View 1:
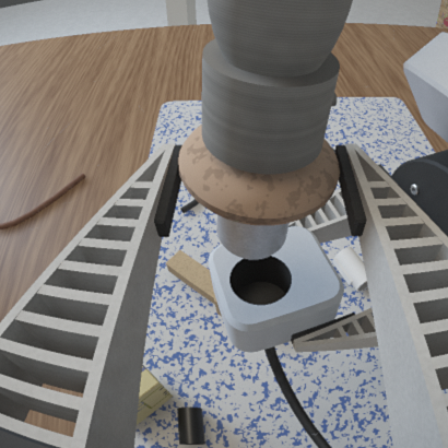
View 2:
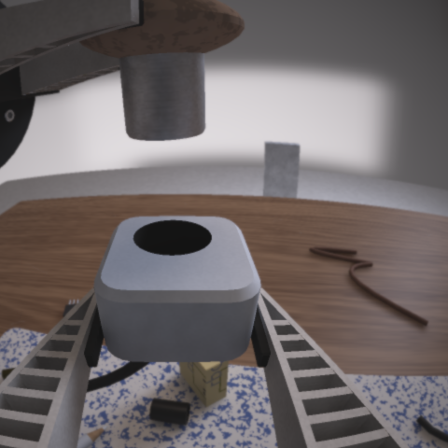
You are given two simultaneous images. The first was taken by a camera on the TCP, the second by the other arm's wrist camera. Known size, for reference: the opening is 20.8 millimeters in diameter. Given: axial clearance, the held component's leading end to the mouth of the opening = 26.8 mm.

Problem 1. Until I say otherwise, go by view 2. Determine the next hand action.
Tilt the held component's back end 2.5° to the right and 4.5° away from the viewer, pivoting on its tip. Shift the held component 1 mm to the right and 3 mm toward the viewer. Then slide it straight in.
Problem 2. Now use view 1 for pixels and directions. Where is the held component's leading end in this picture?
[251, 232]
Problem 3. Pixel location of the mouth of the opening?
[260, 278]
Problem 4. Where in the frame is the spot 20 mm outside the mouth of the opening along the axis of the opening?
[260, 241]
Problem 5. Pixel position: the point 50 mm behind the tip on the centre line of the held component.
[270, 62]
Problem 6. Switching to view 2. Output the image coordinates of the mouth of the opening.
[172, 235]
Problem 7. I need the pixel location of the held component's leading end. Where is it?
[165, 132]
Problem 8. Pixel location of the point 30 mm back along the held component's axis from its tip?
[159, 10]
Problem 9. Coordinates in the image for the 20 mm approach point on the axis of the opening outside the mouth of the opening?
[172, 161]
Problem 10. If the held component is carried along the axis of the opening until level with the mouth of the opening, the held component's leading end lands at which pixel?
[167, 230]
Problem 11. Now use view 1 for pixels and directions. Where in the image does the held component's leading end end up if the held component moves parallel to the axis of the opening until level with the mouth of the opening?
[253, 284]
